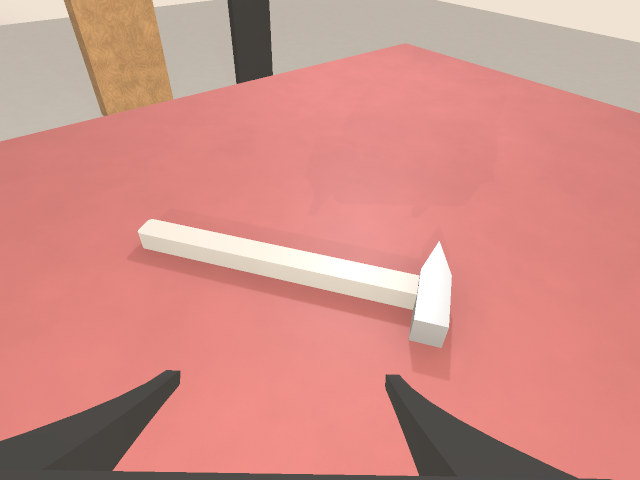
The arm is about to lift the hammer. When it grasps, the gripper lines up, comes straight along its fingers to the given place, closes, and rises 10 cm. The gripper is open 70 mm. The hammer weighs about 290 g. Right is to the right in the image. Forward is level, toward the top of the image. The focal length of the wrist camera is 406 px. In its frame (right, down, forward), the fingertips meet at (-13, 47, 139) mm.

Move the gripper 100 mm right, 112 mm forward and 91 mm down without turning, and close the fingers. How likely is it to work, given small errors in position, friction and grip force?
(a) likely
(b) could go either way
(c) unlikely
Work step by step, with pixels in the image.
Open fingertips: (391, 304) and (490, 307)
Their height above the table: 10 mm
Way in: clear.
The fingers overlap it by 22 mm from their tips.
Width at the pads: 24 mm
Once gripped, the pads press on it head-on.
Weight: about 290 g
Center of mass: (406, 290)
The pads can hold that.
Answer: a

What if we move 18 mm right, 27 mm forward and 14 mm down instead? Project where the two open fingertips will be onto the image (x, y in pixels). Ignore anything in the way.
(246, 337) and (415, 341)

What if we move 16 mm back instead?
(166, 423) and (391, 427)

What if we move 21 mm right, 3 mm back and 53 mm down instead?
(253, 452) and (419, 455)
